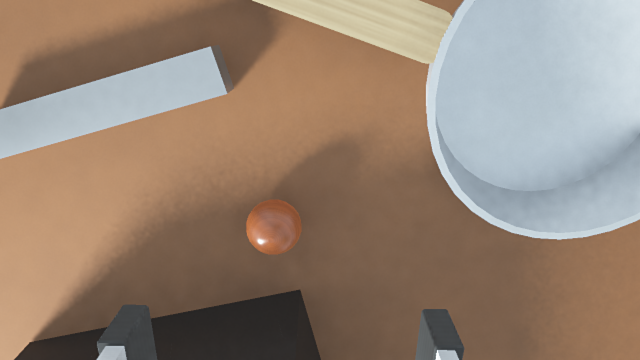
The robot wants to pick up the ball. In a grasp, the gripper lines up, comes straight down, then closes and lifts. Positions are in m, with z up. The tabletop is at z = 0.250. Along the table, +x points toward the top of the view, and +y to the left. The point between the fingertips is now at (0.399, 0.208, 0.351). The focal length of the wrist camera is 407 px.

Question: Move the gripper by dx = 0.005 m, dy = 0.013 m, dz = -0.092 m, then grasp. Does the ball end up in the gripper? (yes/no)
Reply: yes

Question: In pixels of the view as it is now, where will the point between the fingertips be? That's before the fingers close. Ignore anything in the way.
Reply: (274, 210)

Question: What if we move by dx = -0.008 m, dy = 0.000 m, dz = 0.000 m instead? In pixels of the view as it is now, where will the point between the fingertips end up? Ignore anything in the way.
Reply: (286, 354)
